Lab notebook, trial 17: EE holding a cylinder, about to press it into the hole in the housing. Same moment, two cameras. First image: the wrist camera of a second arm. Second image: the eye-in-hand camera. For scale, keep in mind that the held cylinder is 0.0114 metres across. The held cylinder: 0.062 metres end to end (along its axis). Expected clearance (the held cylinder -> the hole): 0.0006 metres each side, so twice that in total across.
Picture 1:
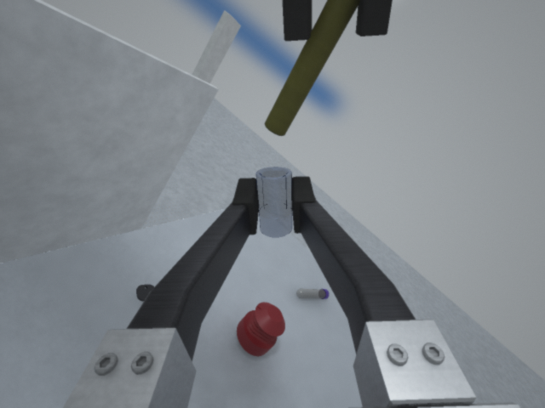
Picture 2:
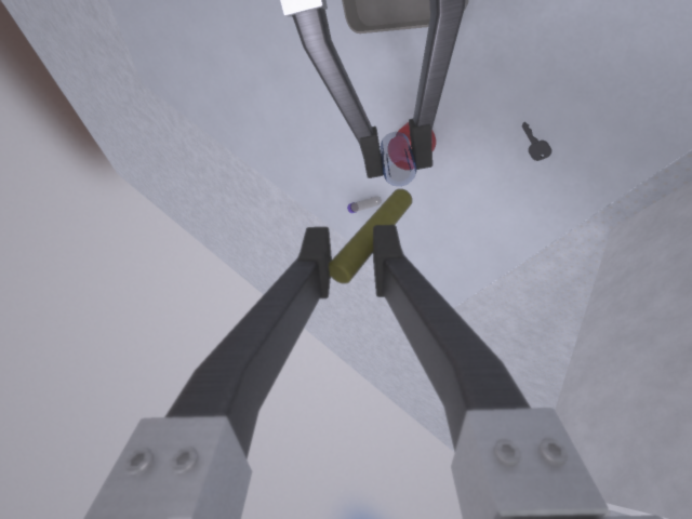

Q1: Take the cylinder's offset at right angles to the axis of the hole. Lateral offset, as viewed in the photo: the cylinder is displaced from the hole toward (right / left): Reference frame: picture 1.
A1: Right
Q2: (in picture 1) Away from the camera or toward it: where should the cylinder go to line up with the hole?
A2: Toward it
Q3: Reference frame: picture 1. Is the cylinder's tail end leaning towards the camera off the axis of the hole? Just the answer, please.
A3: yes
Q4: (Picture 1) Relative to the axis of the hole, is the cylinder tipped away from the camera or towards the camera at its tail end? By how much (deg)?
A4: towards, 6 deg
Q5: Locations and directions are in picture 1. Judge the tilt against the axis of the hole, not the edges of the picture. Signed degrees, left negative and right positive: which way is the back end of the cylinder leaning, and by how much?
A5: +30°
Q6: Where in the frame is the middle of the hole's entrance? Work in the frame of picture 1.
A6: (273,172)
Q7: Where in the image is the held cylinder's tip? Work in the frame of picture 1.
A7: (273,130)
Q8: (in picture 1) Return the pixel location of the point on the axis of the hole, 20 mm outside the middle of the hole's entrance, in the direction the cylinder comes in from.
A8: (272,132)
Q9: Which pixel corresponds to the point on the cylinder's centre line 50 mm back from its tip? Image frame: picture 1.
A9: (332,21)
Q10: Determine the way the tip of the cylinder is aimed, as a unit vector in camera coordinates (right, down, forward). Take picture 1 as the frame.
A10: [-0.49, 0.75, 0.45]
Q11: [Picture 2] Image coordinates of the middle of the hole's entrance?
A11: (400,172)
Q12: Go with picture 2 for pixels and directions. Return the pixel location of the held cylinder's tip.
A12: (403,197)
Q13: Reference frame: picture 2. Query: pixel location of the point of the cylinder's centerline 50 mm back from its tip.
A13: (353,256)
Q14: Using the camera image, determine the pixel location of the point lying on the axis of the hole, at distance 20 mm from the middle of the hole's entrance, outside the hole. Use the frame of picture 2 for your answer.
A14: (404,192)
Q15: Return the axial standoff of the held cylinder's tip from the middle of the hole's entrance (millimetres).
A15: 20 mm
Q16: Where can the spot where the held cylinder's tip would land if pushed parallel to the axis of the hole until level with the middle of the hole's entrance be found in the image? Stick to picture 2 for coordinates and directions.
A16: (399,177)
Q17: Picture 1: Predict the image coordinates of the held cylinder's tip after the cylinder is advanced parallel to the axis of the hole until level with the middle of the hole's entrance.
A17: (275,170)
